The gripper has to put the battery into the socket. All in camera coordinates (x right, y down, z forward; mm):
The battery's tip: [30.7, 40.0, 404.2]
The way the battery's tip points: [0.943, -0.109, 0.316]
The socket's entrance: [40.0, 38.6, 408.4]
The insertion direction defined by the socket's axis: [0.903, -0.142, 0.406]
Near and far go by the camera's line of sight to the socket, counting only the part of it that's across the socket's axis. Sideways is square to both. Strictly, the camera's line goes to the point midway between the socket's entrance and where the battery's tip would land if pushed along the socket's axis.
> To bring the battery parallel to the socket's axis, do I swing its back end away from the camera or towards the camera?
towards
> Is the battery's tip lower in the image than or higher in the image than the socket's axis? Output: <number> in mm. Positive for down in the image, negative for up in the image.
-0.1
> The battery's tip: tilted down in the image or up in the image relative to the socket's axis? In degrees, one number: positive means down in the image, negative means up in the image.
3
